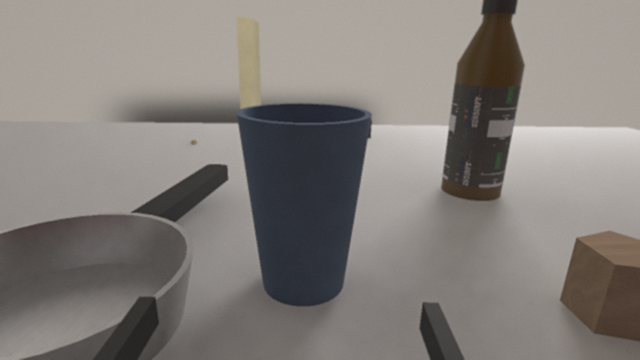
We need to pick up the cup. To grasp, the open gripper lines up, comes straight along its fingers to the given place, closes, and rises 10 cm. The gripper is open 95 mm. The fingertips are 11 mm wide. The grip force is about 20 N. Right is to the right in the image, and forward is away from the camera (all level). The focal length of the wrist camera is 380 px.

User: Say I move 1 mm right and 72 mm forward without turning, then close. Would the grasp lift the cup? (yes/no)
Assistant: no

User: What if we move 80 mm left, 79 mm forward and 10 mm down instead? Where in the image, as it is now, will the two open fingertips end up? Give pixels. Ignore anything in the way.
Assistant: (75, 231) and (242, 234)

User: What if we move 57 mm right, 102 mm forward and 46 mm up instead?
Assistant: (318, 130) and (482, 133)

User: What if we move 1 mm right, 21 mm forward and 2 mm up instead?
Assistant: (180, 269) and (409, 274)

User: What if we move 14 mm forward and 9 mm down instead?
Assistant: (175, 304) and (408, 309)

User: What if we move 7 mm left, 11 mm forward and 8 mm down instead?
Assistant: (155, 306) and (394, 311)

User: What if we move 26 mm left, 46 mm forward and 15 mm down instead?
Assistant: (146, 272) and (340, 276)

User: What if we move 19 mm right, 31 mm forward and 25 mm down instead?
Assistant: (234, 310) and (439, 314)
